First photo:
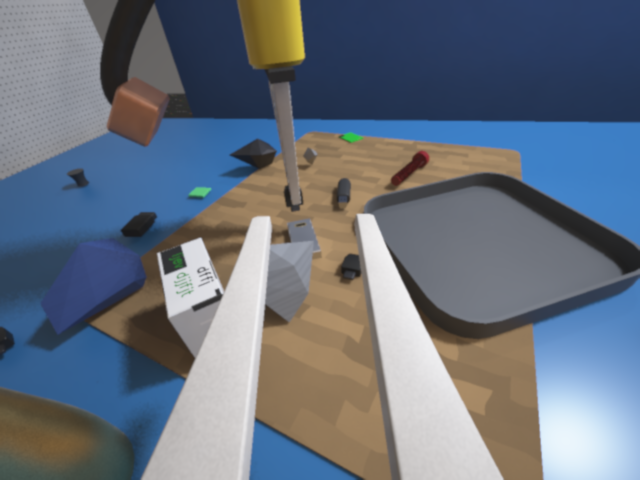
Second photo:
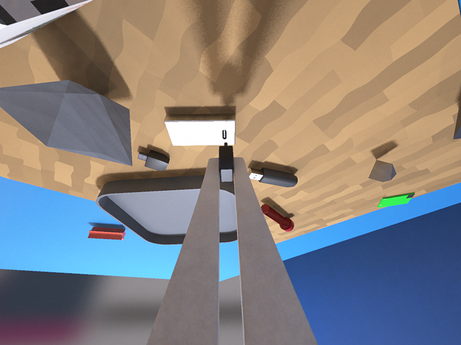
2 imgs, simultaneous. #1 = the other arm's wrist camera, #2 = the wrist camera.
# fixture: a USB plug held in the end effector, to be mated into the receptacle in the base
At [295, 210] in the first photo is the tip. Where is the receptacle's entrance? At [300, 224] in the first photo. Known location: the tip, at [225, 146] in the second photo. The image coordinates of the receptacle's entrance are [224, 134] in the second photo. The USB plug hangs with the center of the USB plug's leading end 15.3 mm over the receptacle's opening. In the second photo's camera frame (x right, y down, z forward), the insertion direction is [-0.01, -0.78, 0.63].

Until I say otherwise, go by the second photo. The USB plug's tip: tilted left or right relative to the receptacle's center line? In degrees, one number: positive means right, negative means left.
-1
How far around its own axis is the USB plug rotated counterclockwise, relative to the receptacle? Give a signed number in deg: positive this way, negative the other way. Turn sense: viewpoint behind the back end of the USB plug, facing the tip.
0
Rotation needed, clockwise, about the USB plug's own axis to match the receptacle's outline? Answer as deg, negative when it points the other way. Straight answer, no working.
0
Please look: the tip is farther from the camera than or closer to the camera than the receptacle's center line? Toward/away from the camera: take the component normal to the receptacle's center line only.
Closer
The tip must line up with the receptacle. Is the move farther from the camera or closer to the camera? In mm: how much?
Farther, 2 mm
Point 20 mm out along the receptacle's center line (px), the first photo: [297, 206]
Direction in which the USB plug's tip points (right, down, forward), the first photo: [0.08, 0.78, 0.62]
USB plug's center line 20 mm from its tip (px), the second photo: [226, 170]
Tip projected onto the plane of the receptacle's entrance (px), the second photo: [225, 131]
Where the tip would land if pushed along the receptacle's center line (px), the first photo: [297, 224]
